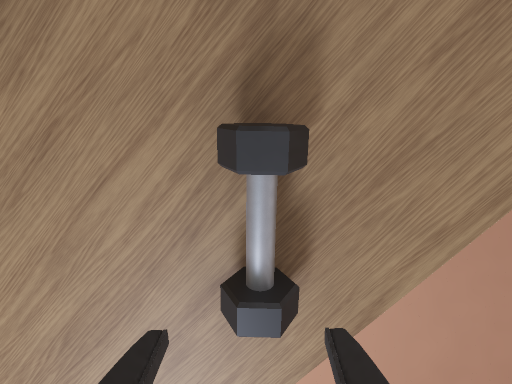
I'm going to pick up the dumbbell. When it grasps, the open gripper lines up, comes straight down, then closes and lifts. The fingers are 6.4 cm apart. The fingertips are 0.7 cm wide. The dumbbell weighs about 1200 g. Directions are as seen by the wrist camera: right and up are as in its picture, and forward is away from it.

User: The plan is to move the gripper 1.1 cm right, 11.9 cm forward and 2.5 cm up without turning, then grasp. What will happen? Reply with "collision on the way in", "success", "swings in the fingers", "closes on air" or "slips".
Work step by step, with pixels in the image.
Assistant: Open fingertips: [226, 233] and [303, 231]
Their height above the table: 2.7 cm
Way in: clear.
The fingers overlap it by 1.4 cm from their tips.
Width at the pads: 2.3 cm
Once gripped, the pads press on it head-on.
Weight: about 1200 g
Center of mass: [260, 228], 0.5 cm horizontally from the middle of where it's gripped
The pads can hold that.
Answer: success

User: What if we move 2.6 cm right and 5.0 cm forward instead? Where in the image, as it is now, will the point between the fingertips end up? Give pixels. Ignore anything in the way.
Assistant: [293, 291]

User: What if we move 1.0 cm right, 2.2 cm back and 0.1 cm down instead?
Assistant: [274, 371]
